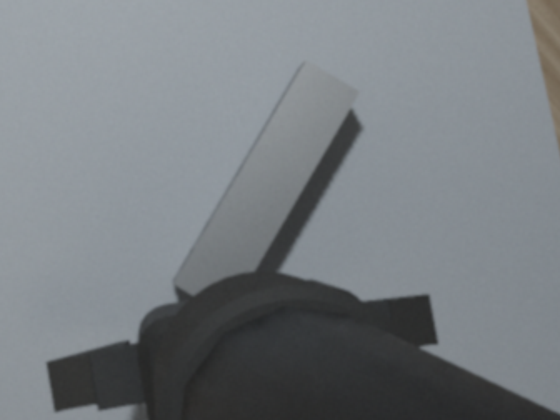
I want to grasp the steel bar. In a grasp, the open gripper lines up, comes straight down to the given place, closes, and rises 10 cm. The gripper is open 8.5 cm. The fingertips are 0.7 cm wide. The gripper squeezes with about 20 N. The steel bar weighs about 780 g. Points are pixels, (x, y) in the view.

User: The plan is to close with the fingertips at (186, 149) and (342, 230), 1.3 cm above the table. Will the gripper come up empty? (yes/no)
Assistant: no
